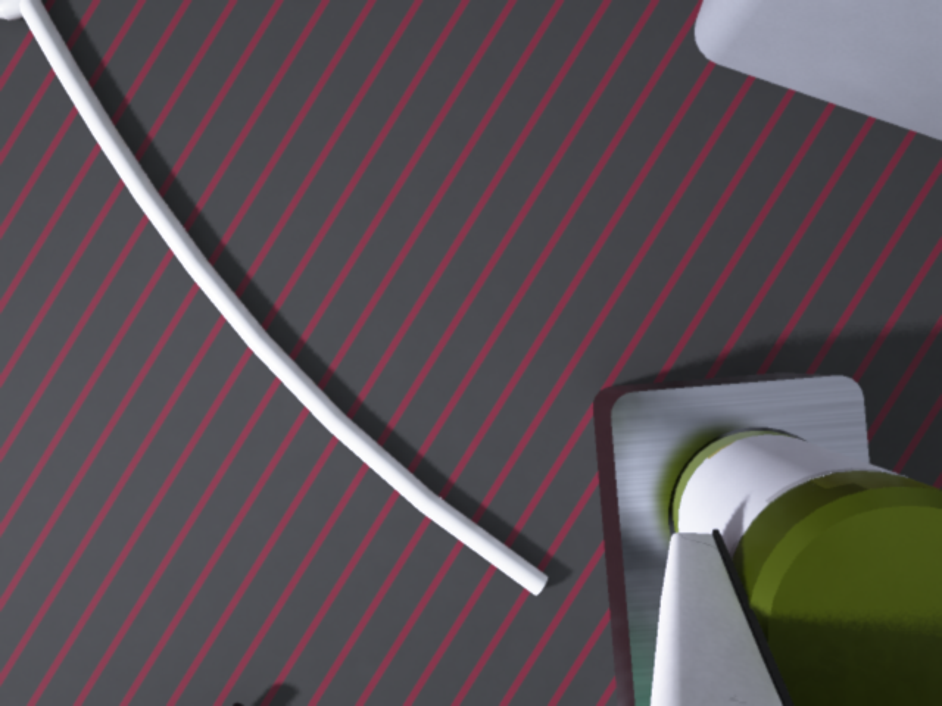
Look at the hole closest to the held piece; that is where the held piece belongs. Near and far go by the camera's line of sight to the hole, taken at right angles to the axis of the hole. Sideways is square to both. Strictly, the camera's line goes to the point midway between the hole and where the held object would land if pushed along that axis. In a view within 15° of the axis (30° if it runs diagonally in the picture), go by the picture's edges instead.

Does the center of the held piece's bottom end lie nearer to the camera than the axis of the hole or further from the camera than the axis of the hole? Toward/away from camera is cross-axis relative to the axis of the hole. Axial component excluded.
nearer
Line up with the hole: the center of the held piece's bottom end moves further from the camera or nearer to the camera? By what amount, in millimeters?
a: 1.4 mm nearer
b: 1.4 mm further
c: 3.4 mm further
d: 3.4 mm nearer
b
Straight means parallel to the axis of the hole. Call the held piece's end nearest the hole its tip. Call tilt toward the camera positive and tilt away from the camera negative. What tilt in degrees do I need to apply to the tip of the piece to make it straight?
+6°
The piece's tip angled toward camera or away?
away
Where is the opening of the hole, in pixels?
(758, 516)
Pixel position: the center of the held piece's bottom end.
(758, 513)
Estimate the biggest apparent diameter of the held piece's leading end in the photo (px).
158 px
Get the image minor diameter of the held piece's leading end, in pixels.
148 px
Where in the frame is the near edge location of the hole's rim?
(681, 470)
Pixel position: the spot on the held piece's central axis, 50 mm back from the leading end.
(838, 581)
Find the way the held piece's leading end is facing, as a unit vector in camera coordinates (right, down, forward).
[0.15, 0.01, 0.99]
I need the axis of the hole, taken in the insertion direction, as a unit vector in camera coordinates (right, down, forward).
[0.03, 0.00, 1.00]
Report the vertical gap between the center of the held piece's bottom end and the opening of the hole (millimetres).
2.2 mm
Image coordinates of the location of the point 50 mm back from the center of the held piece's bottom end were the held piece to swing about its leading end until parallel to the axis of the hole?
(877, 584)
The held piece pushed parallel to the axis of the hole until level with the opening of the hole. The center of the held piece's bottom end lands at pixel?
(754, 511)
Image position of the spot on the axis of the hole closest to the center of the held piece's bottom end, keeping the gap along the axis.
(762, 518)
